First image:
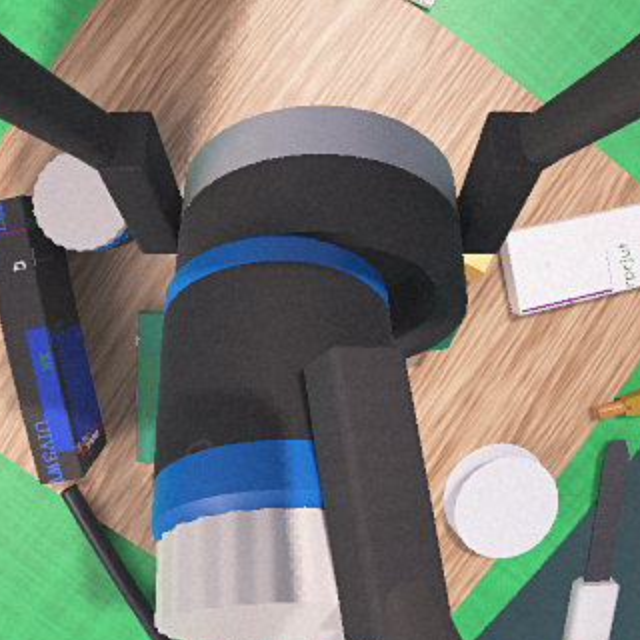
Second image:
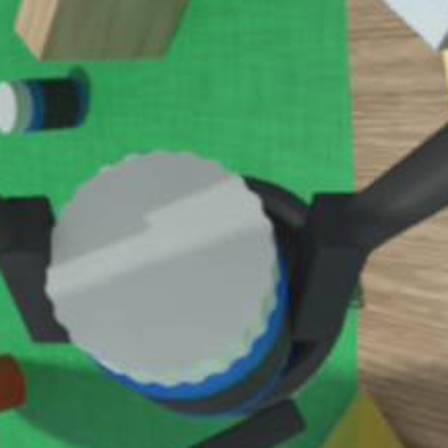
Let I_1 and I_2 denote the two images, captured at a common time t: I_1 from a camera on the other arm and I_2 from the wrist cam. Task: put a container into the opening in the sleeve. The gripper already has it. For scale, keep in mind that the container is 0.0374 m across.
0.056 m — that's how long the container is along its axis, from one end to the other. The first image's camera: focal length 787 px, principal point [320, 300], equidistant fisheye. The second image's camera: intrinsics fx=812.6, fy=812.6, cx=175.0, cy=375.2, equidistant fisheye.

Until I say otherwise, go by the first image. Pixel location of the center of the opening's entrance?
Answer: [320, 313]

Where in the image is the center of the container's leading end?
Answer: [276, 297]

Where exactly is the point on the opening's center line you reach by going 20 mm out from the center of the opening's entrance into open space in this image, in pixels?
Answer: [320, 417]

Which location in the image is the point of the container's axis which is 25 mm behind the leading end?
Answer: [279, 431]

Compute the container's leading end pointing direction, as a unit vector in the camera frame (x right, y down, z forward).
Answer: [-0.05, -0.82, 0.57]

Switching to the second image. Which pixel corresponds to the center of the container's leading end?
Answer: [206, 332]

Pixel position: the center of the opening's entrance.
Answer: [229, 285]

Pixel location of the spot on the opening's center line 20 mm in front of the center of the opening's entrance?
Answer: [230, 258]

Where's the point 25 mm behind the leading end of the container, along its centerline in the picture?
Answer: [188, 305]

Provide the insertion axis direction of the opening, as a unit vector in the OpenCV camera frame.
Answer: [0.06, 0.16, 0.99]

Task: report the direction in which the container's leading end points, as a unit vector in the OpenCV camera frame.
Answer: [0.17, 0.15, 0.97]

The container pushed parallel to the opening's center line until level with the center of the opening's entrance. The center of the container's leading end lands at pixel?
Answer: [206, 334]

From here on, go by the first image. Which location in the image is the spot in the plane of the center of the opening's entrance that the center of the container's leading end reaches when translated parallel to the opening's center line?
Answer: [276, 286]

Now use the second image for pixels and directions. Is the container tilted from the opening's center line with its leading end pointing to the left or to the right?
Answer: Right

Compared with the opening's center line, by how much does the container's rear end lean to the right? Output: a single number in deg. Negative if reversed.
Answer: -6

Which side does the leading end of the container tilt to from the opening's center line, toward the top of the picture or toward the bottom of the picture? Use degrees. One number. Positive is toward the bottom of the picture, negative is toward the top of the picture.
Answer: 0

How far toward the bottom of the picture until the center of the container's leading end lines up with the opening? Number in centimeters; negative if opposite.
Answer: -1.1

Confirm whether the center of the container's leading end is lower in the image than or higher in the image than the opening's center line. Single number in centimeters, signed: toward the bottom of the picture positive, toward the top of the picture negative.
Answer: 1.1

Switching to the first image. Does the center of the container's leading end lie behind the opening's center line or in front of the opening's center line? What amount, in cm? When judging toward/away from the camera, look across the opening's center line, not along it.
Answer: 0.9 cm in front

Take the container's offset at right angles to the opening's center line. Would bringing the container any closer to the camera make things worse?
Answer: Yes
